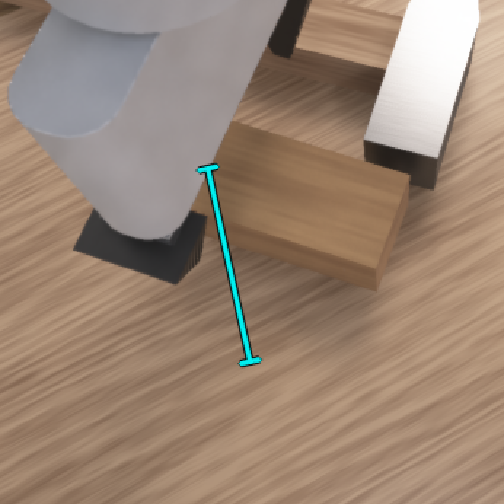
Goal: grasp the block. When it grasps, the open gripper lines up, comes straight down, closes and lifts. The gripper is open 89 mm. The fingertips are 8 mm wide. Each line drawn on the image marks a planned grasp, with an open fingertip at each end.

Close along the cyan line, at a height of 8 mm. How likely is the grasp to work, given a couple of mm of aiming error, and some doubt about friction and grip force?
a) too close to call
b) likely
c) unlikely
c
